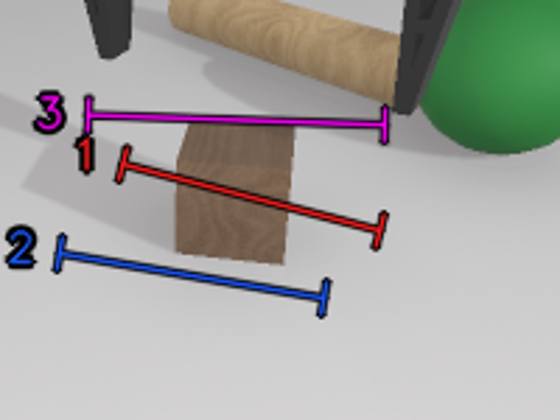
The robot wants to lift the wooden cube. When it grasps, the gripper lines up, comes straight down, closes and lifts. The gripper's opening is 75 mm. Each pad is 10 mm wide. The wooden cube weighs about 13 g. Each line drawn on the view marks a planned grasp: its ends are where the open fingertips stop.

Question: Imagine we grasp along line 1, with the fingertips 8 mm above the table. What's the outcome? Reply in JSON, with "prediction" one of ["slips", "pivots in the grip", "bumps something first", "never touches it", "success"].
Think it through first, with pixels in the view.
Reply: Open fingertips: [123, 164] and [379, 230]
Way in: clear.
The fingers overlap it by 20 mm from their tips.
Width at the pads: 32 mm
Once gripped, the pads press on it about 5° from head-on.
Weight: about 13 g
Center of mass: [235, 186], 8 mm horizontally from the middle of where it's gripped
The pads can hold that.
Answer: {"prediction": "success"}
